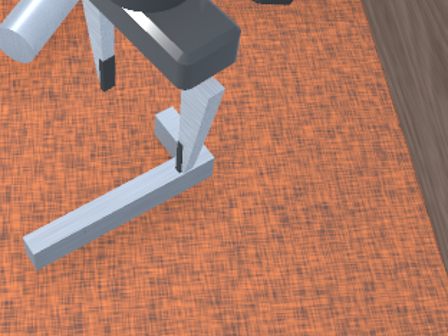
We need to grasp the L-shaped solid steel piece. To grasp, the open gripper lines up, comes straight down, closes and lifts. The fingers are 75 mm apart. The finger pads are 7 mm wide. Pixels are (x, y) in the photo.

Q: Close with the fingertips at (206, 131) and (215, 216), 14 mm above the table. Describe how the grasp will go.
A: A finger catches its edge, and pushes it aside.
